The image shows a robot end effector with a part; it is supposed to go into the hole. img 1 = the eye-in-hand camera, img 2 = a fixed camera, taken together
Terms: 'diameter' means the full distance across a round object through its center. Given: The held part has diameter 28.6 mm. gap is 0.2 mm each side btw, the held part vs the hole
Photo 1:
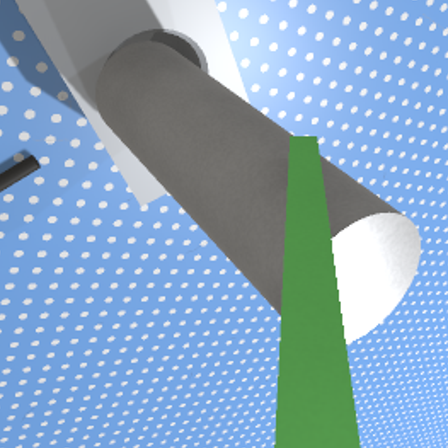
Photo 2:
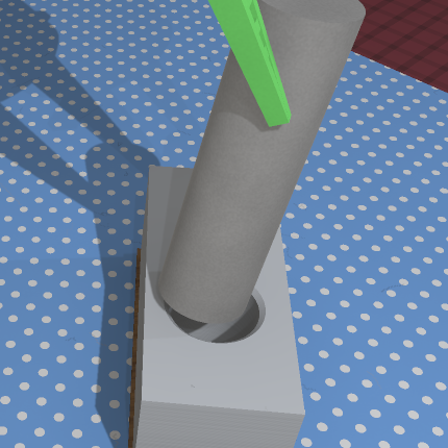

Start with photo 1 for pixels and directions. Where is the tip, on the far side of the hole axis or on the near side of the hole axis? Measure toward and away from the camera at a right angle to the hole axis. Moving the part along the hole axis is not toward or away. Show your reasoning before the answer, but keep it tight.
Photo 1: tip at (145, 91), hole at (156, 82)
Photo 2: tip at (202, 292), hole at (214, 304)
Let g be the gap along the axis, d the offset away from photo 1's camera, and s the offset to the right in photo 1
s ≈ -4.1 mm
In photo 1 it looks 0.6 mm out along the axis: 0.56 g + 0.83 d + 0.02 s = 0.6
In photo 2 it looks 3.1 mm out along the axis: 0.69 g - 0.7 d + 0.19 s = 3.1
Solving: g = 3.8 mm, d = -1.8 mm
Final answer: near side

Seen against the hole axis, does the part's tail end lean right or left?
right

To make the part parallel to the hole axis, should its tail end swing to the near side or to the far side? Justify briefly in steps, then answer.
Tip at (145, 91)
50 mm back along its center line: (230, 167)
If it were straight, that would be at (210, 198)
The difference has a component of 13.8 px to the near side
At about 3.14 px/mm, that's 13.8 / 3.14 = 4.4 mm
Its tail end leans asin(4.4 / 50) = 5° that way, so its tip points to the far side
Final answer: far side

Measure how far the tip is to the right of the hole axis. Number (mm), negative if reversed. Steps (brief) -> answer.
Tip at (145, 91), hole at (156, 82)
Gap along the axis ≈ 3.9 mm
Pushed straight in, it lands at (141, 84)
Its miss has a component of 14.3 px left
Scale that way ≈ 3.49 px/mm
Offset = 14.3 / 3.49 = 4.1 mm
Final answer: -4.1
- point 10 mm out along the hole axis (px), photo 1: (167, 99)
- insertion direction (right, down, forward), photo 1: [-0.45, -0.64, 0.63]
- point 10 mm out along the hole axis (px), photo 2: (218, 283)
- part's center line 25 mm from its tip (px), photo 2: (224, 230)
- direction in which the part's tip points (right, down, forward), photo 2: [-0.14, 0.76, 0.63]
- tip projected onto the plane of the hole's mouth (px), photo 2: (200, 300)

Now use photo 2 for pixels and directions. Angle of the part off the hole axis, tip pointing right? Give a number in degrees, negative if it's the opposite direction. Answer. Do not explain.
-7

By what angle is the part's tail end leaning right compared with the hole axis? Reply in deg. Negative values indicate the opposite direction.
7
